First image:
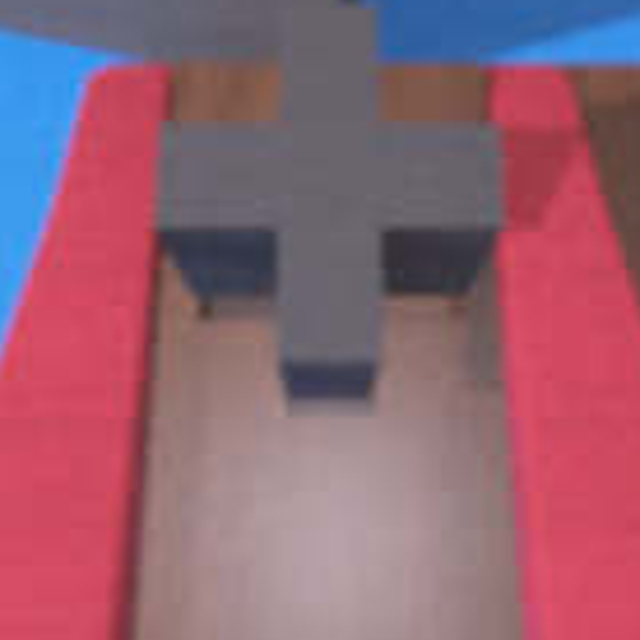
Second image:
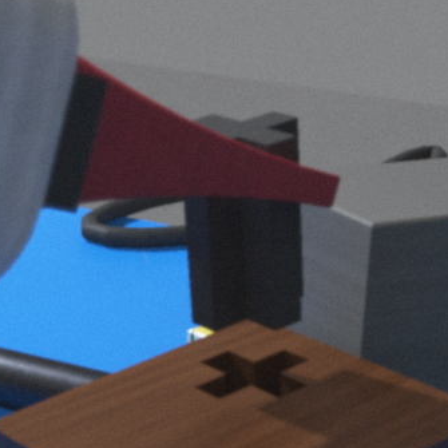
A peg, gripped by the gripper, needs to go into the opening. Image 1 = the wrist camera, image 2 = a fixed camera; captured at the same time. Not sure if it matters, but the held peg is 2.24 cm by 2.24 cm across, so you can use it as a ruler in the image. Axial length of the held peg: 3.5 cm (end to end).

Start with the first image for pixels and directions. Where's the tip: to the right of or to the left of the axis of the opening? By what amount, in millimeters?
0.2 mm left
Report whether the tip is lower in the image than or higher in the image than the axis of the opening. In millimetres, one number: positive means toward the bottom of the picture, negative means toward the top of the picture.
0.1
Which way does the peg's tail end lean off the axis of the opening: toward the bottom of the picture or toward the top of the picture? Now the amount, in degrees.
0°
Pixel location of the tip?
[328, 253]
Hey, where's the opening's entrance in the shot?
[330, 274]
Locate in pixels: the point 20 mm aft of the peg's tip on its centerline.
[329, 213]
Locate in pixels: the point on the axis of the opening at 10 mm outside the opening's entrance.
[330, 258]
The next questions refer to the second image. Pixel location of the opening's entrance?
[252, 373]
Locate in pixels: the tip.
[248, 309]
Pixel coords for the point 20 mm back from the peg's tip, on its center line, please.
[243, 209]
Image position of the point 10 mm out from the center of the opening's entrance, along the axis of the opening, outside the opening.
[250, 326]
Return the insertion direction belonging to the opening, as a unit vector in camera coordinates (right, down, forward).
[0.08, 0.88, 0.47]
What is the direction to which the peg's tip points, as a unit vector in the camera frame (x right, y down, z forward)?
[0.08, 0.88, 0.47]
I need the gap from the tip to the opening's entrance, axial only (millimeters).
13.4
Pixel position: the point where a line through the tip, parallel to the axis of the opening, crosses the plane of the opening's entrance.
[251, 373]
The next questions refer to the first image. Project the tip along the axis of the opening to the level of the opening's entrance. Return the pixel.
[328, 275]
